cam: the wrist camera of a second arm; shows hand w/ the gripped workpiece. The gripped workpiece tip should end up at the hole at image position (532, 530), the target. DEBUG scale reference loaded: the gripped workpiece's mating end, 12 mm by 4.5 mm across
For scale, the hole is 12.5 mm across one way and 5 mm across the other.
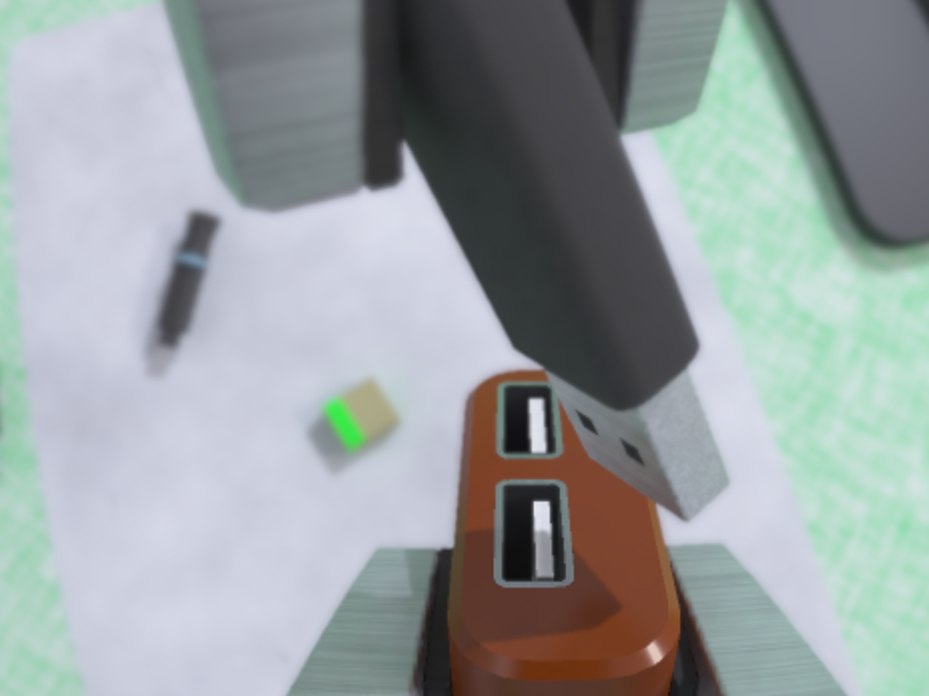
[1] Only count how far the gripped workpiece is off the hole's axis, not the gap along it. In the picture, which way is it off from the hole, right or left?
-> right

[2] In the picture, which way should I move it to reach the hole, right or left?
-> left

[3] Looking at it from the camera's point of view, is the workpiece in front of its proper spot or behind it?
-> front

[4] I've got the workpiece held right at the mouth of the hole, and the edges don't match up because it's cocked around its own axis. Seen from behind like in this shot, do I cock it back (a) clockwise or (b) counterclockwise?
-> a

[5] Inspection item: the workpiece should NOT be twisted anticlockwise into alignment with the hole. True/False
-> True

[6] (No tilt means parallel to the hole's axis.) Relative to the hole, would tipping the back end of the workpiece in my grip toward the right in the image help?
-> Yes

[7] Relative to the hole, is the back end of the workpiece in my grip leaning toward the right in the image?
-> No

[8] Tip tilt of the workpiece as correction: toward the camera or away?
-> As correction, the tip should be tilted 9° toward the camera.

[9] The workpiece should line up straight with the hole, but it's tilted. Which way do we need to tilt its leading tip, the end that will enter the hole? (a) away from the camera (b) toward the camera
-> b
